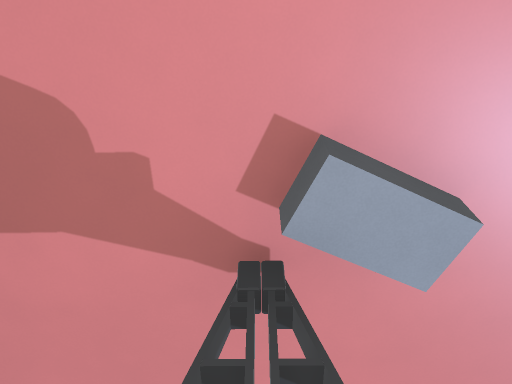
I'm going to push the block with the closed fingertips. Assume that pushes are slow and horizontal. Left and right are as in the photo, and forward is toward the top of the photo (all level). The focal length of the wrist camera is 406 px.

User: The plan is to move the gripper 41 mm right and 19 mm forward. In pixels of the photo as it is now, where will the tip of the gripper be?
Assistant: (383, 229)

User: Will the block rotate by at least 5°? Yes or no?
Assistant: Yes

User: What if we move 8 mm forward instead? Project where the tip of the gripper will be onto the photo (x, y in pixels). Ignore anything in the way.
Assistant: (261, 254)

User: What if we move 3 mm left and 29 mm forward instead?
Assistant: (252, 203)
